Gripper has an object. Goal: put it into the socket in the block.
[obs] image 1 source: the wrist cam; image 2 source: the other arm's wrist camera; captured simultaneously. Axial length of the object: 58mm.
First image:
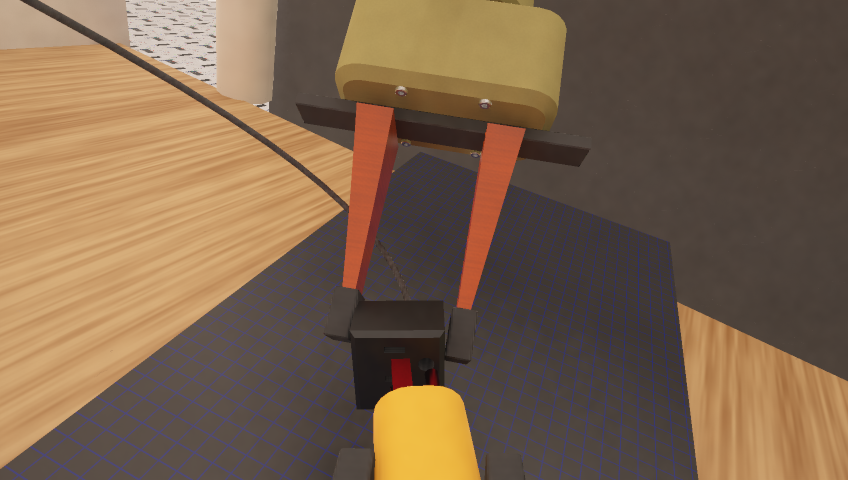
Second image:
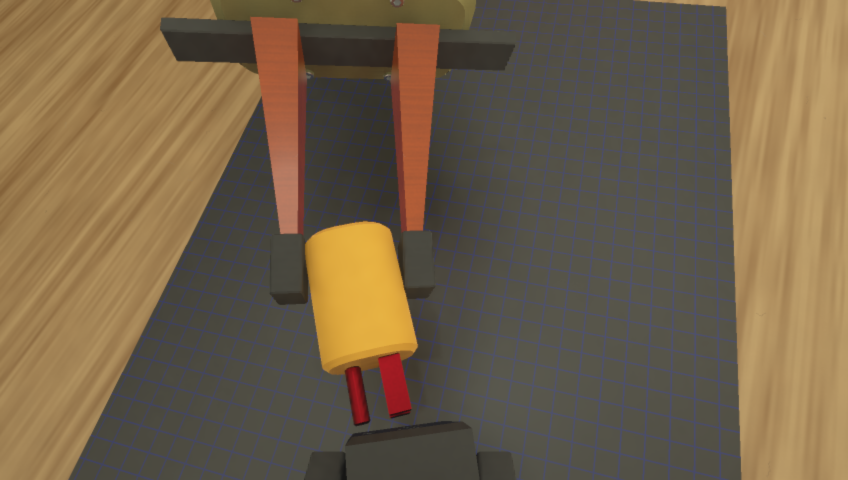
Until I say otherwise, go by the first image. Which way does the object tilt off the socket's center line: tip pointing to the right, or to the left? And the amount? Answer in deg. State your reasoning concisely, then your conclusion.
Tip at x=414, y=373
30 mm back along its center line: x=423, y=447
If it were straight, that would be at x=411, y=442
The difference has a component of 11.4 px to the right
At about 3.43 px/mm, that's 11.4 / 3.43 = 3.3 mm
Its rear end leans asin(3.3 / 30) = 6° that way, so its tip points to the left
=> left, 6°

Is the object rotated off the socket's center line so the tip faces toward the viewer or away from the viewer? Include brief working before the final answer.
If it were straight, the object would be seen about 40° from end-on
It's seen about 45° from end-on
Its rear end leans 45 - 40 = 5° away from the viewer, so its tip points toward the viewer
=> toward
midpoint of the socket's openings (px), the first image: x=409, y=364
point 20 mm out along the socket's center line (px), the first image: x=407, y=406
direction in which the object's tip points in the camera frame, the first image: [-0.11, -0.47, 0.87]
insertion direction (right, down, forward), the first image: [0.00, -0.41, 0.91]
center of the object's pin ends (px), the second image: x=382, y=419
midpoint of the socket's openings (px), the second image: x=390, y=430
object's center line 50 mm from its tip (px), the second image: x=351, y=259
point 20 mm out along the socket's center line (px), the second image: x=383, y=357
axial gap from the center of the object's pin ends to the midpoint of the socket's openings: 3.1 mm
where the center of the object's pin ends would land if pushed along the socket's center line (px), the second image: x=383, y=431
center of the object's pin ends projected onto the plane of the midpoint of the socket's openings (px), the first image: x=414, y=367
